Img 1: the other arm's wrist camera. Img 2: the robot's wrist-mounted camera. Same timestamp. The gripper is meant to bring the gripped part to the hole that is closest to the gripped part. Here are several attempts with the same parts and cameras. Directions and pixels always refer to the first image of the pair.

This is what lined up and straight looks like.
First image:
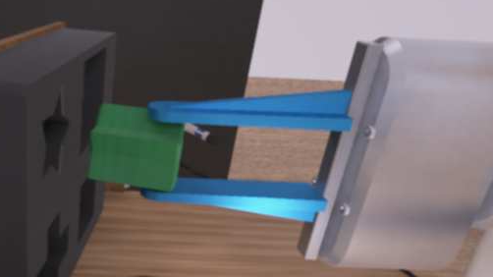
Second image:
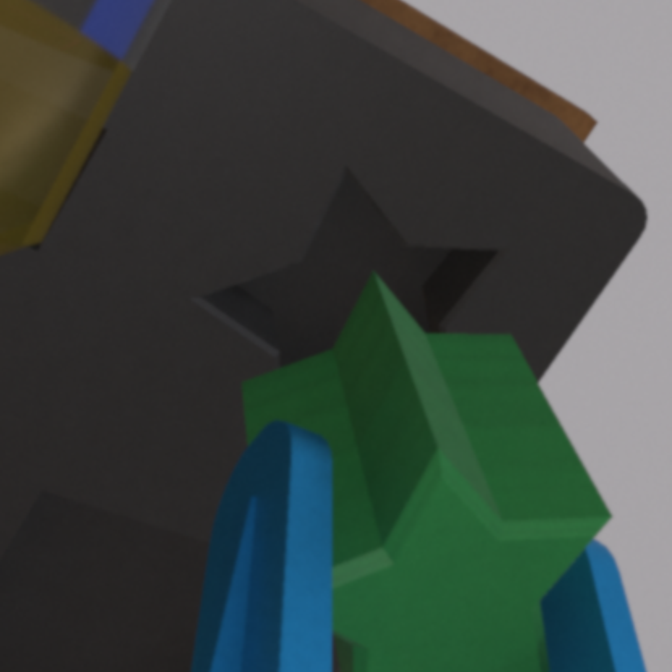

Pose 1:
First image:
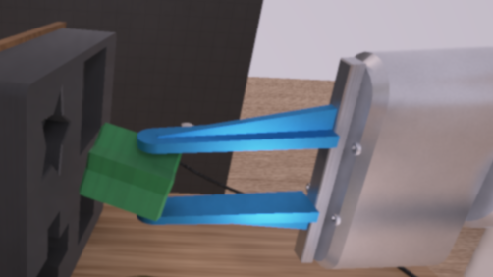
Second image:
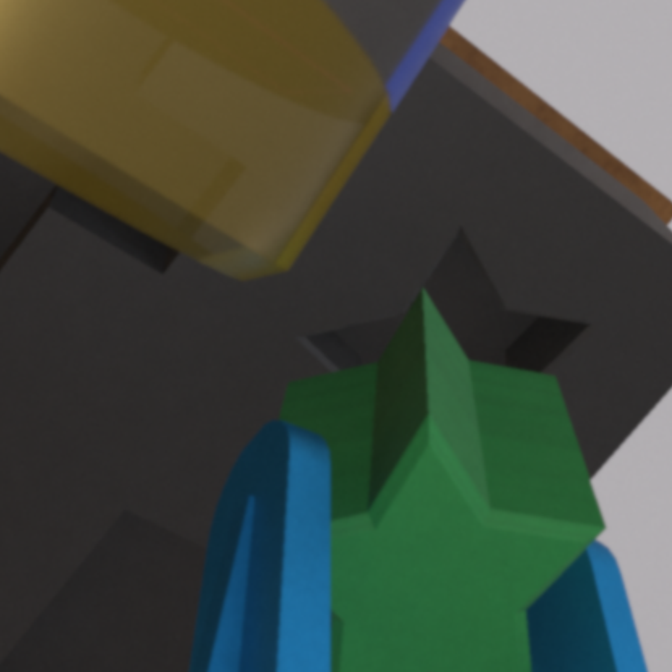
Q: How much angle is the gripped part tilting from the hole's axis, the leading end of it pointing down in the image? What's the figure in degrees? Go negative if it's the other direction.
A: -10.1
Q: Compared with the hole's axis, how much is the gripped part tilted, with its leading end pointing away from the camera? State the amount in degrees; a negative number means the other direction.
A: -4.1
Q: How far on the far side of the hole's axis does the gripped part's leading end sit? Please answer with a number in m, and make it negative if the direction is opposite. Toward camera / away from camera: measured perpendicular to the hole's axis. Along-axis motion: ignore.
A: +0.004
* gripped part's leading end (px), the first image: [91, 159]

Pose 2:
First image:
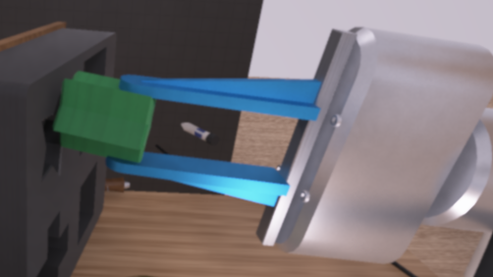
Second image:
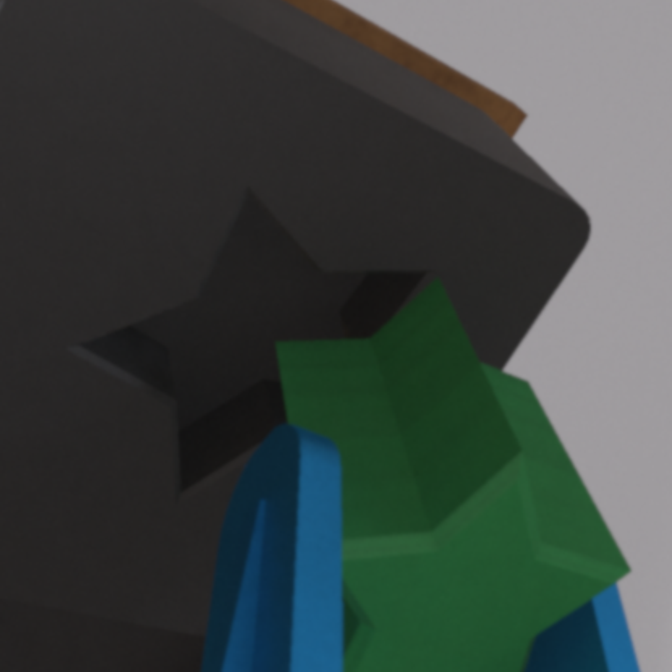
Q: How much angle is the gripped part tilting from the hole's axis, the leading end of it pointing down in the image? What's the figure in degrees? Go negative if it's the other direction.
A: -4.9
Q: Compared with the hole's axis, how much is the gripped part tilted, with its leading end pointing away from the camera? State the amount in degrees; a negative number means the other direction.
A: -3.1
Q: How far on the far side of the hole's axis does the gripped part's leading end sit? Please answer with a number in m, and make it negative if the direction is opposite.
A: -0.008
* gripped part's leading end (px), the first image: [64, 107]

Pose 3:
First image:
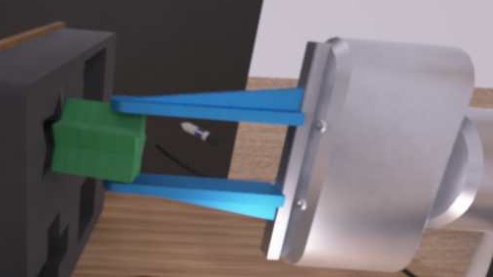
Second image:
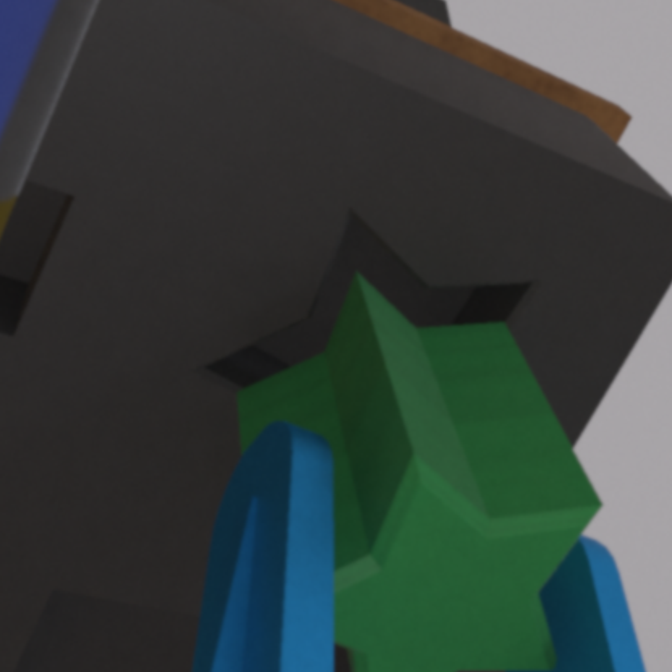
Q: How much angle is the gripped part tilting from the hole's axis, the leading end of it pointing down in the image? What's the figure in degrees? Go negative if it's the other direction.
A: 0.0
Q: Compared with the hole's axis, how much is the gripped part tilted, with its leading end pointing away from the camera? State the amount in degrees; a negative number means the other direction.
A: -0.2
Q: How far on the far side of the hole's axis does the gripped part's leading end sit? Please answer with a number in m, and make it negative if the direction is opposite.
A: +0.001
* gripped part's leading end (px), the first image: [59, 136]

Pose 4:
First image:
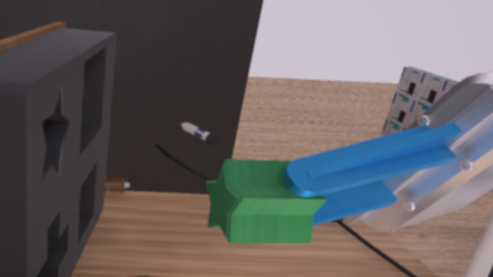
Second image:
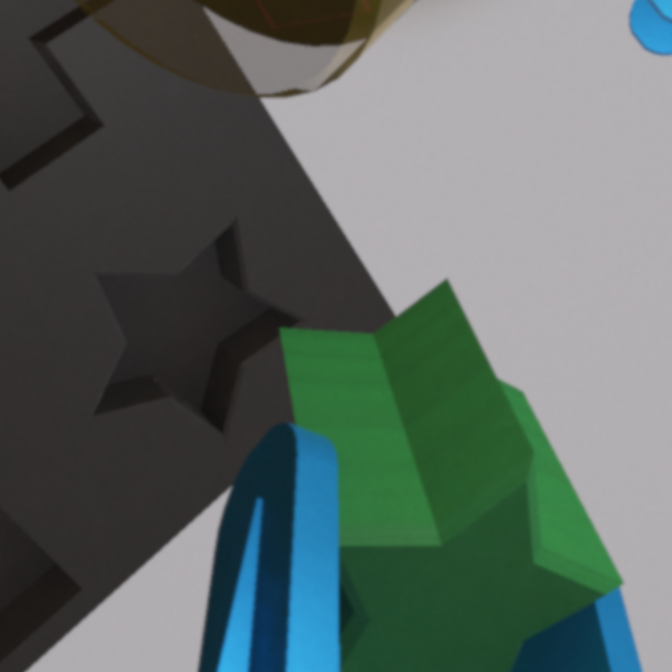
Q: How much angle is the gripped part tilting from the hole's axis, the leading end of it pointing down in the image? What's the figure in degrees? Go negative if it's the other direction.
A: +7.4
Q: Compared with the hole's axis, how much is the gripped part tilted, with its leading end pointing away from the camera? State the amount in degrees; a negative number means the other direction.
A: -21.0
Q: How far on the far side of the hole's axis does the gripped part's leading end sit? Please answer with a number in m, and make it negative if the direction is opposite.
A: -0.001
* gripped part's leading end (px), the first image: [219, 201]
